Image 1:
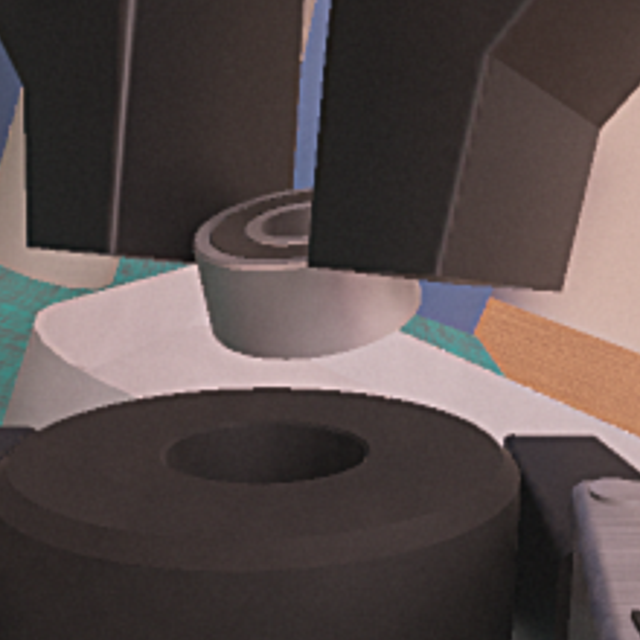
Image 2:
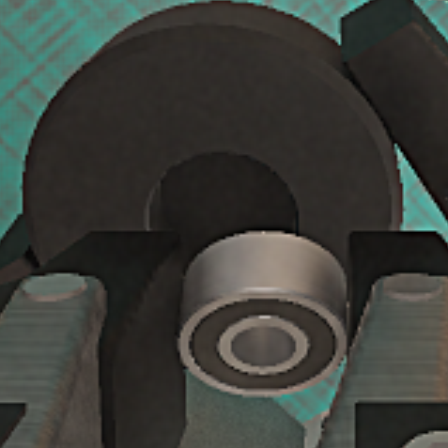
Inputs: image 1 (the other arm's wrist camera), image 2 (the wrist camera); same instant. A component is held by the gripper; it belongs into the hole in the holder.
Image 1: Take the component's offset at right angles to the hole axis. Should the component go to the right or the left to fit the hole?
It should go to the left.
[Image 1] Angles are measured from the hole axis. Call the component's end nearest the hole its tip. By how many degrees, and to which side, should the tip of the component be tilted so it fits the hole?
10° to the left
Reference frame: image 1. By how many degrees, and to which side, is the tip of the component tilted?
10° to the right
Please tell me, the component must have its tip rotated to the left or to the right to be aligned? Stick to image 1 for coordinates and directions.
To the left.
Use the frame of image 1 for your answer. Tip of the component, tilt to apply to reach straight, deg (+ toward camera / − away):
17°
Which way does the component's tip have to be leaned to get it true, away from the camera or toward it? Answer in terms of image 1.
Toward
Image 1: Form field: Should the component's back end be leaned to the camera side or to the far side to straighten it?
The back end should be leaned 17° to the far side.
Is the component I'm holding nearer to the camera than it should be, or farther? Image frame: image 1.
It's nearer than it should be.
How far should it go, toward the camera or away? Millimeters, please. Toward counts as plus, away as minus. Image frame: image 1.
-5.0 mm
